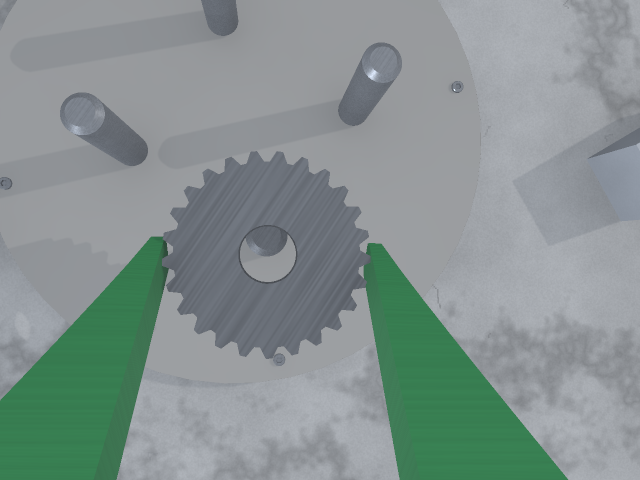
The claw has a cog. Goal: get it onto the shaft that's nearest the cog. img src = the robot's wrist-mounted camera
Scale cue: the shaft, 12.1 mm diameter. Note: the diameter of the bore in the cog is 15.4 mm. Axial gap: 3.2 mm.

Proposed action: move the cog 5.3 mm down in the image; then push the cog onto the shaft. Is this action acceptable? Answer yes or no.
No. That move goes the wrong way. Shift the cog 5.3 mm up in the image. Then guide it straight on.
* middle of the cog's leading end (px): [268, 254]
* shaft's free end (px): [266, 235]
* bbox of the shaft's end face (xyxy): [252, 221, 280, 249]
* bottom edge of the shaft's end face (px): [266, 249]
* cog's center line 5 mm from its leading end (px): [268, 254]
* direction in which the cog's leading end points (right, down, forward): [-0.10, 0.02, 1.00]
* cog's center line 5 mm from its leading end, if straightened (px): [268, 254]
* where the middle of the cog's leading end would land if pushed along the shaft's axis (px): [268, 254]
